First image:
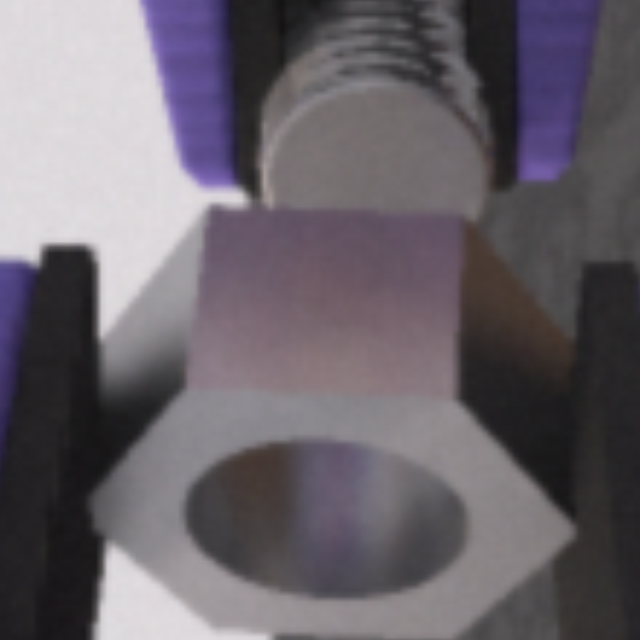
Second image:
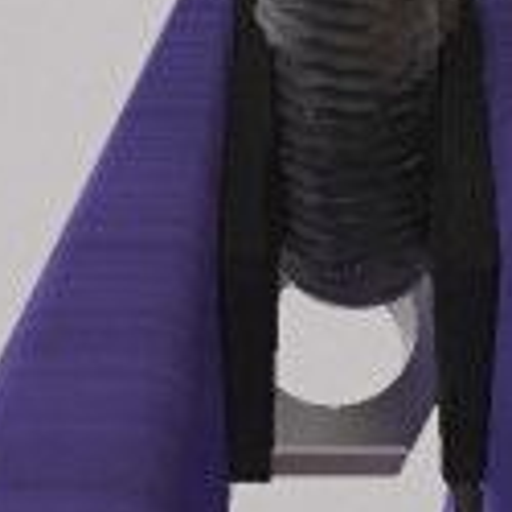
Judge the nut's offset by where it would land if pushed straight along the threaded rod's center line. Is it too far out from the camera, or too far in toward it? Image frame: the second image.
Too far out from the camera, 1.0 mm.
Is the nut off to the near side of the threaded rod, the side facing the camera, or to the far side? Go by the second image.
far
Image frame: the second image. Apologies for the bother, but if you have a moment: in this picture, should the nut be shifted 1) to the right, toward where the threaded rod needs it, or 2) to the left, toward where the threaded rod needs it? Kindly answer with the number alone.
1
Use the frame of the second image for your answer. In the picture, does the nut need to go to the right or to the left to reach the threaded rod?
It needs to go to the right.
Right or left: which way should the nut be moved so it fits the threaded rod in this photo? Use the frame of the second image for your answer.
right
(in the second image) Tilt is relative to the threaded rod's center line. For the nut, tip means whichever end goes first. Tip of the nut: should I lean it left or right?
Left.
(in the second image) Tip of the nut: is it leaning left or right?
Right.
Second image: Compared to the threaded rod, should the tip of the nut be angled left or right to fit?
Left.
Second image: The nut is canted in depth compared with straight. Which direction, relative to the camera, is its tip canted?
Toward the camera
